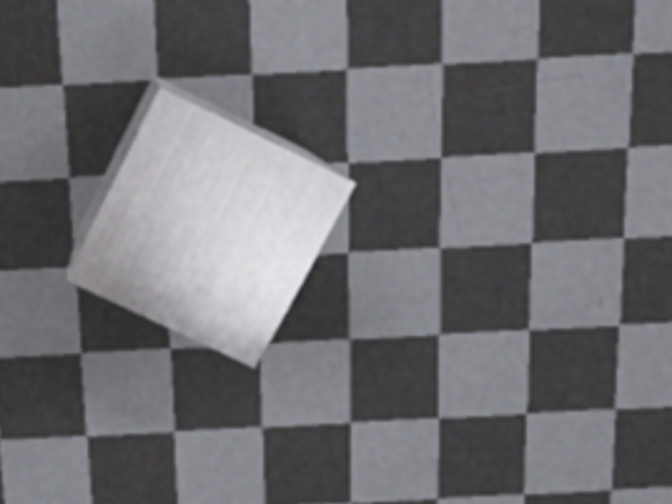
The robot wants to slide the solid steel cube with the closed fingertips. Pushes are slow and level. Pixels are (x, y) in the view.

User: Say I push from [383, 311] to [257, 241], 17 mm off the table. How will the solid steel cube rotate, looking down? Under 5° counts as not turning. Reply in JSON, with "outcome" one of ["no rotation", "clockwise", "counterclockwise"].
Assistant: {"outcome": "no rotation"}
